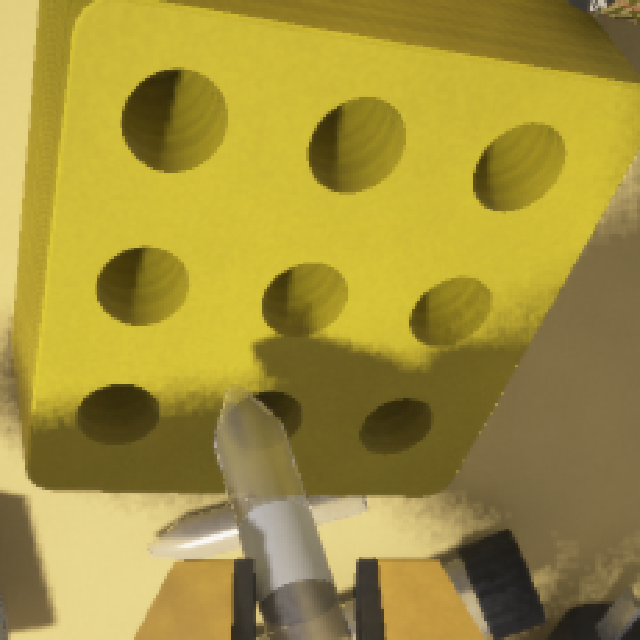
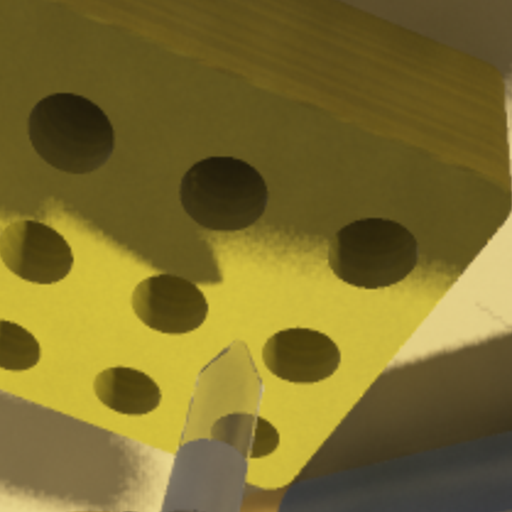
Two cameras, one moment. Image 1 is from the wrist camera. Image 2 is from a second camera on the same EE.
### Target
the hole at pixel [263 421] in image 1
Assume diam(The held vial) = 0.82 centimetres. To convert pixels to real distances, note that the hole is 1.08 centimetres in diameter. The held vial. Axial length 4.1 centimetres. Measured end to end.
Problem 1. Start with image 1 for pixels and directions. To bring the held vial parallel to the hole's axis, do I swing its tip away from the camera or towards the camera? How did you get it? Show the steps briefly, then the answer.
If it were straight, the held vial would be seen about 44° from end-on
It's seen about 46° from end-on
Its tail end leans 46 - 44 = 2° away from the camera, so its tip points towards the camera
=> Away

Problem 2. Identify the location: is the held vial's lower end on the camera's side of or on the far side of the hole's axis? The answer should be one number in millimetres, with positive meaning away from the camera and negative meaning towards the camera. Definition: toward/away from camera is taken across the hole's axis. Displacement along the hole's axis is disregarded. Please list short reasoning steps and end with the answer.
Image 1: tip at [235, 390], hole at [263, 421]
Image 2: tip at [238, 345], hole at [223, 195]
Let g be the gap along the axis, d the offset away from image 1's camera, and s the offset to the right in image 1
s ≈ -2.4 mm
In image 1 it looks -4.4 mm out along the axis: 0.72 g + 0.69 d + 0.01 s = -4.4
In image 2 it looks 17.5 mm out along the axis: 0.58 g - 0.78 d + 0.22 s = 17.5
Solving: g = 9.4 mm, d = -16.1 mm
=> -16.1
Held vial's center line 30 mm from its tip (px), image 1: [297, 598]
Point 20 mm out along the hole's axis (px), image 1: [296, 534]
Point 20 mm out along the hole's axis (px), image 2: [195, 303]
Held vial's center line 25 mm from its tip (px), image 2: [203, 495]
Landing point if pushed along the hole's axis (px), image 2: [248, 297]
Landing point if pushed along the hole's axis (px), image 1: [220, 338]

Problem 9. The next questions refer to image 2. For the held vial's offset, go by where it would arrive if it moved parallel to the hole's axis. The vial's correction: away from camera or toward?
Toward the camera.
